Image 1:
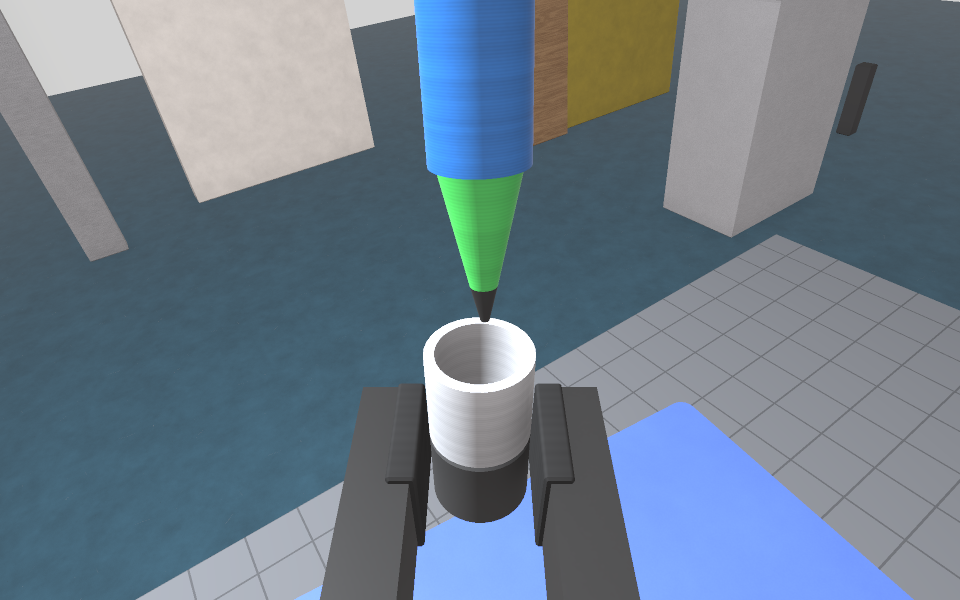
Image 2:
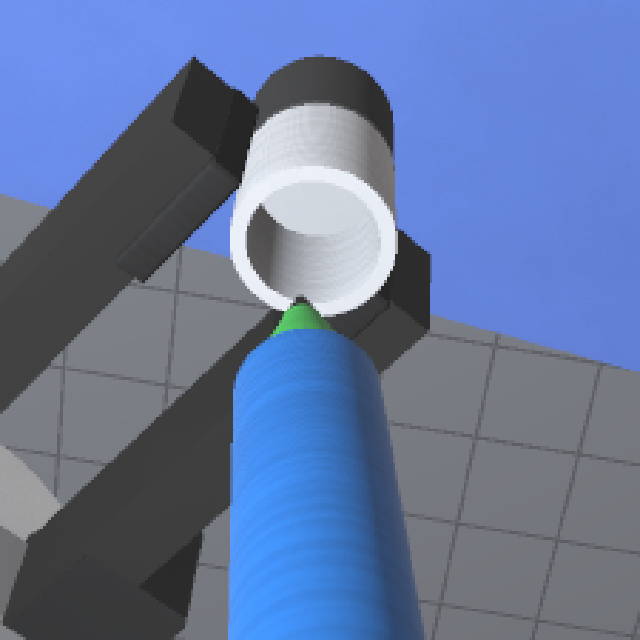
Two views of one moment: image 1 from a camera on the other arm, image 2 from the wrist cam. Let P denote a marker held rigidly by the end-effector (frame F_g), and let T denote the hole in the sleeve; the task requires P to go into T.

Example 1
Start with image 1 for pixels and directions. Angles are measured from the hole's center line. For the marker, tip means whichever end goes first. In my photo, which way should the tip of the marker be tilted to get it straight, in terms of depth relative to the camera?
Away from the camera
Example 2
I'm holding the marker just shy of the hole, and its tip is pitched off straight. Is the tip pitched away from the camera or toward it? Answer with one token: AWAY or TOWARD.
TOWARD
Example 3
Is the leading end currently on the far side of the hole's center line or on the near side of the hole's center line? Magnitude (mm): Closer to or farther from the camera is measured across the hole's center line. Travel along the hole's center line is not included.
near side, 3.3 mm
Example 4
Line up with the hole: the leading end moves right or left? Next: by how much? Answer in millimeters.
left, 1.1 mm
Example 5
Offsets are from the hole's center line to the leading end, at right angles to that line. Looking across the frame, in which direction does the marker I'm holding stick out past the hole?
To the right.
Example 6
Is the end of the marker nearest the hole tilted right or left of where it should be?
right
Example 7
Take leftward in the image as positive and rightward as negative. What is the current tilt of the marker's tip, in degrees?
-2°
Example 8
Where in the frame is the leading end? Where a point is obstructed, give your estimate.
(484, 320)
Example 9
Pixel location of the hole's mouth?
(479, 352)
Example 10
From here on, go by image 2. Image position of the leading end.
(300, 301)
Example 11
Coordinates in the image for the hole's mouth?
(313, 243)
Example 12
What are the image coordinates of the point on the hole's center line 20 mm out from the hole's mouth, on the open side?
(308, 313)
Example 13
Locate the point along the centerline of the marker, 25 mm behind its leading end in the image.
(306, 380)
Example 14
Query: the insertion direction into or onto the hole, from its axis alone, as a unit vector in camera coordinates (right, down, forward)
[0.00, -0.51, 0.86]
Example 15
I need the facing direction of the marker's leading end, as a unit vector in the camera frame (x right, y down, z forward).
[-0.07, -0.41, 0.91]
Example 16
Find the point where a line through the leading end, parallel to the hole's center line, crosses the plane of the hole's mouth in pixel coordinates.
(303, 264)
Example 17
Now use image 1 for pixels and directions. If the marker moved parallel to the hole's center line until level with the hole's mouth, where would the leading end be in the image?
(485, 363)
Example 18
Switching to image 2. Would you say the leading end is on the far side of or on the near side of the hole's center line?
far side
